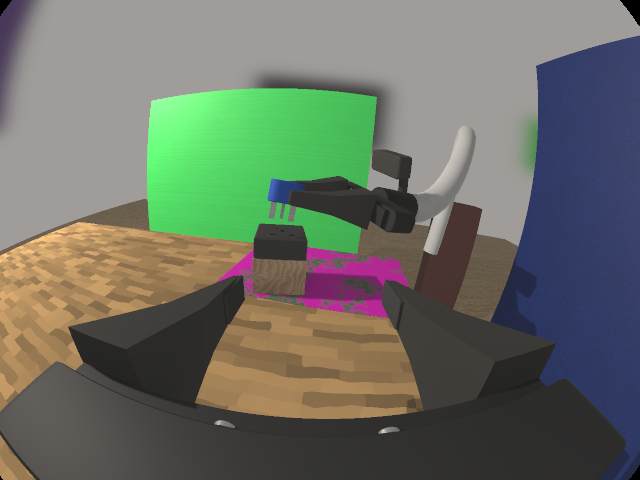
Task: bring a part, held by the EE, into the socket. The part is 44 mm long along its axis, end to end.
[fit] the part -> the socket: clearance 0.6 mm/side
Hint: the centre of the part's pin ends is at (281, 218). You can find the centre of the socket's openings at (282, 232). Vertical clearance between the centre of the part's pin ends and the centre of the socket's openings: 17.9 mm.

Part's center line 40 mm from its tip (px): (287, 185)
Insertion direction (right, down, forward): [-0.10, 0.94, 0.33]
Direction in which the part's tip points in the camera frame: [-0.20, 0.96, 0.18]
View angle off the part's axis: 84 degrees
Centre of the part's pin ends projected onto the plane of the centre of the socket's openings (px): (280, 233)
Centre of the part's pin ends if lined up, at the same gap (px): (283, 218)
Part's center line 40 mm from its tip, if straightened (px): (283, 184)
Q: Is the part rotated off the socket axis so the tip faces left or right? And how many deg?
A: Left, 7 degrees
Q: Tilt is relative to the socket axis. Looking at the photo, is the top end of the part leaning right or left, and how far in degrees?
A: Right, 7°
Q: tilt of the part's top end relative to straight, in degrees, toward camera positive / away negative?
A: -8°
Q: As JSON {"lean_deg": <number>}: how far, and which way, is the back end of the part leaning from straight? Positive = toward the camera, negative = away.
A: {"lean_deg": -8}
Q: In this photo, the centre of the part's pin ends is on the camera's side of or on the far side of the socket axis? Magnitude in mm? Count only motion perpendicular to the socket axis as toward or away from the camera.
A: Hard to tell from this view: somewhere between 18.0 mm to the camera's side and 0.0 mm. A closer look or another angle would help.
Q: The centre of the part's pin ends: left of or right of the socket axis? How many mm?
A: Left, 2.9 mm
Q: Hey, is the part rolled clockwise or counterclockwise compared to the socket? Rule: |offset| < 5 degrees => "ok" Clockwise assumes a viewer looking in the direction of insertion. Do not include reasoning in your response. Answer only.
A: ok
